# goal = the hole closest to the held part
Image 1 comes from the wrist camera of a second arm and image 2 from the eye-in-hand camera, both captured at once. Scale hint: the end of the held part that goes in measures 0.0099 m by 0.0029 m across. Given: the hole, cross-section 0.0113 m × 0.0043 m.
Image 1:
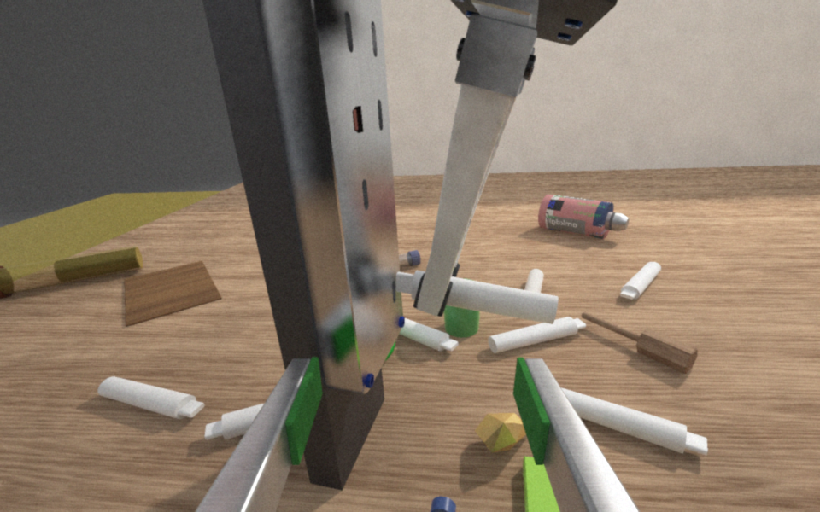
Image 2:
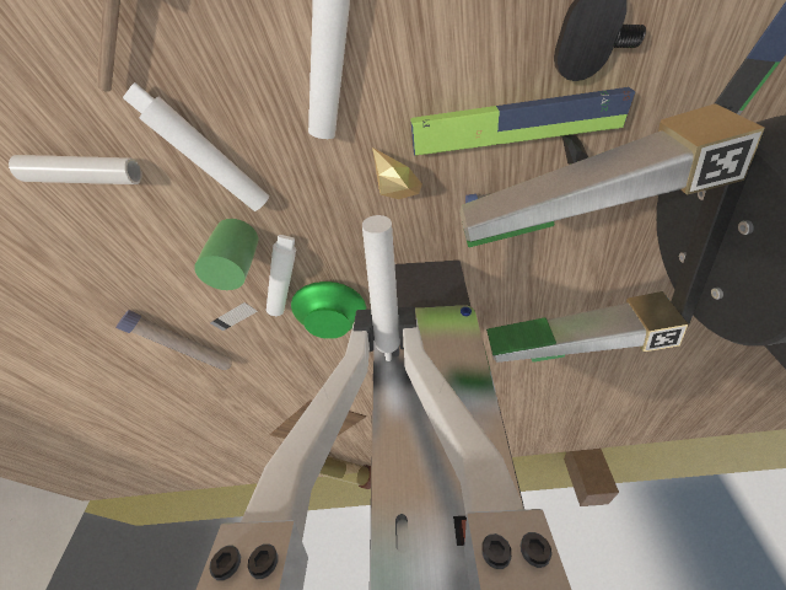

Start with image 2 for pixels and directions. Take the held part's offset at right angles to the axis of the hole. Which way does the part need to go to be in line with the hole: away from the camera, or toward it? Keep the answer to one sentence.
It needs to go away from the camera.

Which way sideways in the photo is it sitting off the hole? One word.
left

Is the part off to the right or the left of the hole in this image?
The left

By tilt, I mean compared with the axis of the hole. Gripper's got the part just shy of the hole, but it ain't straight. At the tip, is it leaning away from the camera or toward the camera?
Toward

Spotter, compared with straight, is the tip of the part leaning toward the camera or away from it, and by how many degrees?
Toward the camera, 5.9°
